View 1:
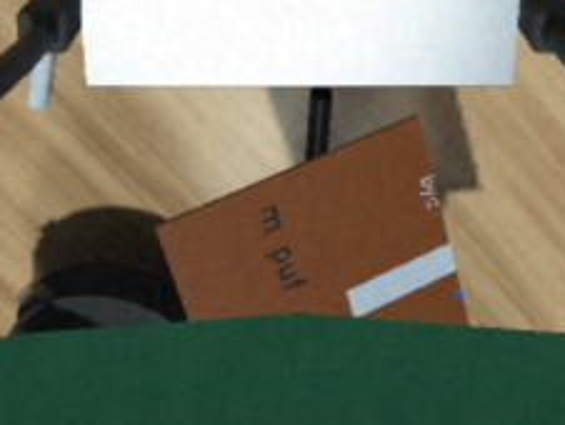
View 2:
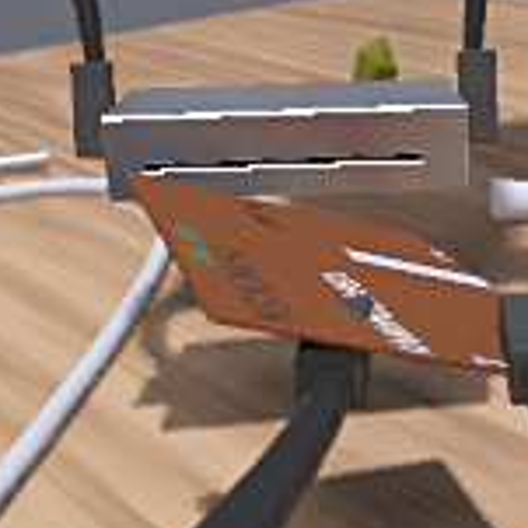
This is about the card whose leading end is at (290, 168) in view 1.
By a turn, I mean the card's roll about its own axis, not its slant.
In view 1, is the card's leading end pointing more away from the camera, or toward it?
toward
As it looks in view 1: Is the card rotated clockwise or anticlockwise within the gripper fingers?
anticlockwise
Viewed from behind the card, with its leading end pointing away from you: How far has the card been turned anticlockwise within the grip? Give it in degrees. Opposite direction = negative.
-17.8
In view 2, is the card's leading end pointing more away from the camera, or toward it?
away
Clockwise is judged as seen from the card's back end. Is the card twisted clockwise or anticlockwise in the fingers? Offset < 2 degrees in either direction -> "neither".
clockwise
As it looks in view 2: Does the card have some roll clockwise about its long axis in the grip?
yes
